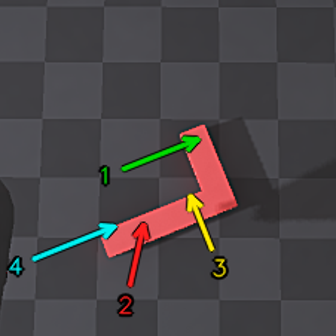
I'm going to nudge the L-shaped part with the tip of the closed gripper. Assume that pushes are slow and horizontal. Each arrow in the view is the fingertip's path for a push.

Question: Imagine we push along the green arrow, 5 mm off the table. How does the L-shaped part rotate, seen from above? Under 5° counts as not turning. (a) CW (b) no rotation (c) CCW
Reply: a

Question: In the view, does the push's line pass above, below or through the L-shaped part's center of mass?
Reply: Above it

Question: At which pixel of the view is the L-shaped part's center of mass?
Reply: (179, 200)

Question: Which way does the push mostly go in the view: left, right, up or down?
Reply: right
